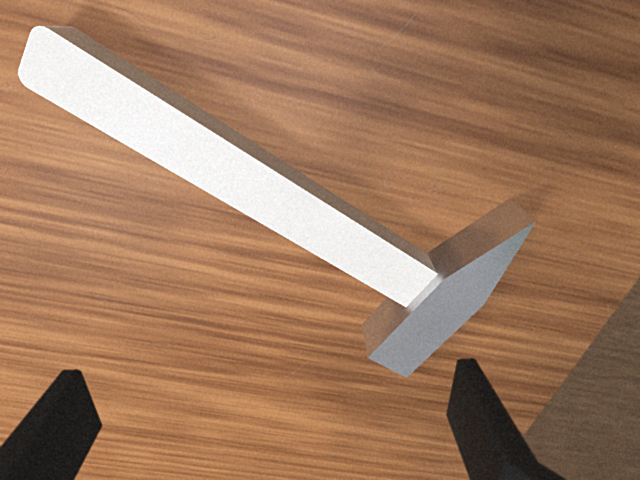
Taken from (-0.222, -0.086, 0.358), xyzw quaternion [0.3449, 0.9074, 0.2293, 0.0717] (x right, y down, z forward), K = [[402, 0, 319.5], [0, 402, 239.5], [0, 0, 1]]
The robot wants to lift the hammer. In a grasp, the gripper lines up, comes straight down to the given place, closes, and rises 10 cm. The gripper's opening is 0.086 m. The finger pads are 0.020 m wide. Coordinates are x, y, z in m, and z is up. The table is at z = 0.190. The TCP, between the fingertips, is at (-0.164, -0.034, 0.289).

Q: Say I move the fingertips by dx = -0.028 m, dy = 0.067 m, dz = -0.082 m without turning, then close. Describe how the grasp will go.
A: It's held firmly, and lifts cleanly.

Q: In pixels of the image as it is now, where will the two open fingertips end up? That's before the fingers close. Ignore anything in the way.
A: (338, 299) and (523, 294)

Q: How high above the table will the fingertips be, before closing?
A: 0.017 m
